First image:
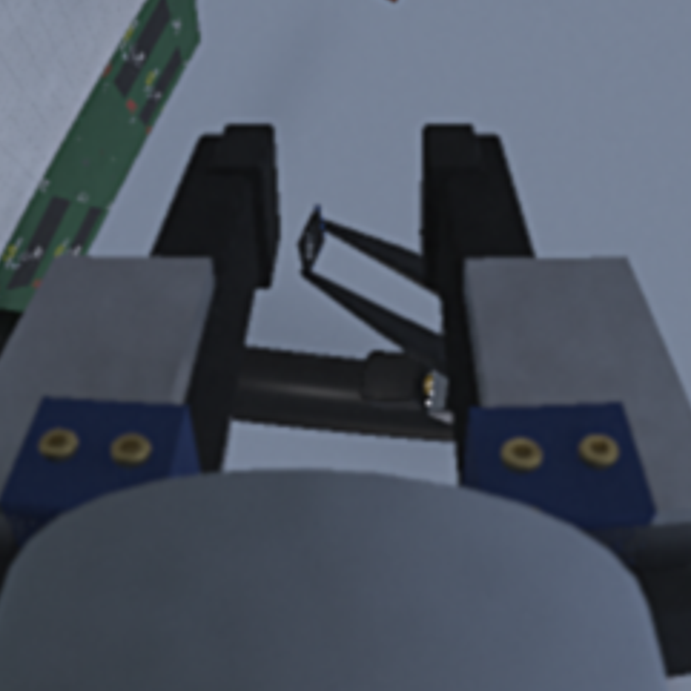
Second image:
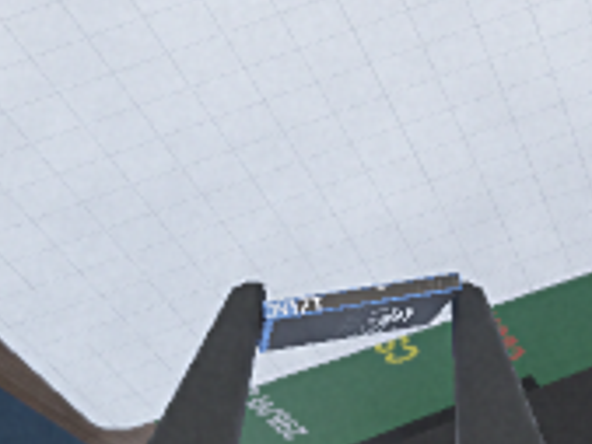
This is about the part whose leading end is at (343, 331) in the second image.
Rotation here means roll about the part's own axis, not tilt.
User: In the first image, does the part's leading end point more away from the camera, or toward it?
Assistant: toward
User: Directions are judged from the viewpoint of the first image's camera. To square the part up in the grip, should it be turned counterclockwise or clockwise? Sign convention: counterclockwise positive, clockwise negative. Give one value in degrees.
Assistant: 10
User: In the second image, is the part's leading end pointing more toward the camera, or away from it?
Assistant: away
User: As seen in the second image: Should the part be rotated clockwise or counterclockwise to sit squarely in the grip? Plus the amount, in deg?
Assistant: 10 degrees clockwise
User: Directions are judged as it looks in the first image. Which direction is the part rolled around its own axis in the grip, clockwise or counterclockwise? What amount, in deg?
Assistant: 10 degrees clockwise
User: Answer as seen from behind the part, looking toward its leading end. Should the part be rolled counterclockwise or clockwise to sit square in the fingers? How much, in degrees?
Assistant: 10 degrees clockwise
